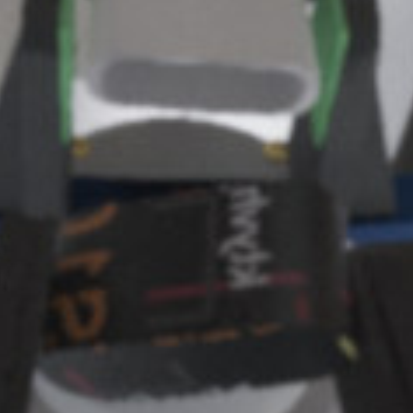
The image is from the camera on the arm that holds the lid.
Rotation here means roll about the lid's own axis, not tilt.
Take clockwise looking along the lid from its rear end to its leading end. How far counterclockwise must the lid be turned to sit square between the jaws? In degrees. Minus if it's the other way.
-29.9

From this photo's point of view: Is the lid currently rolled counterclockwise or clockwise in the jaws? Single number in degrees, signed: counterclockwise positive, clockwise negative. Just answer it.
+29.9

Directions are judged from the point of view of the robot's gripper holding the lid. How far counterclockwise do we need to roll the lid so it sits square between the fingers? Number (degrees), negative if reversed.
-29.9
